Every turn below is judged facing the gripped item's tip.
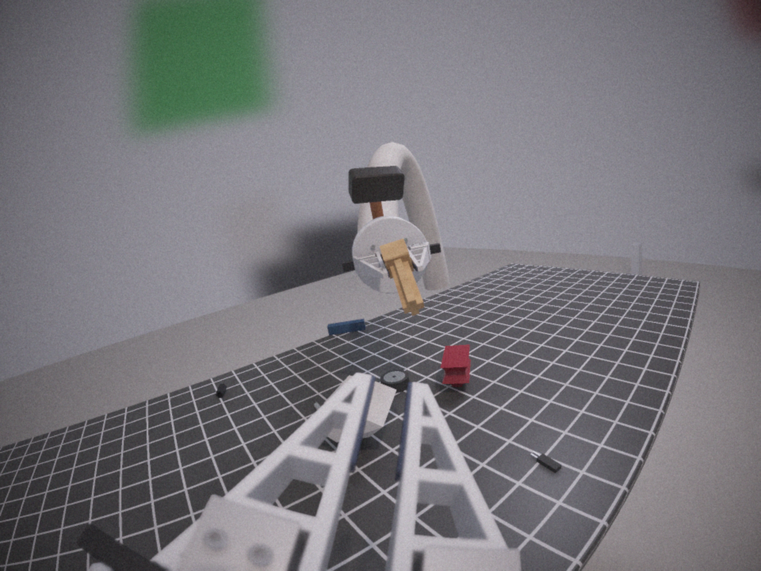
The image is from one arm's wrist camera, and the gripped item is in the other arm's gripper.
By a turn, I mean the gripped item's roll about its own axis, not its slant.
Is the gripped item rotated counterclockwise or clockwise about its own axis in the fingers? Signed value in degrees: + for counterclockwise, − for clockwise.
+8
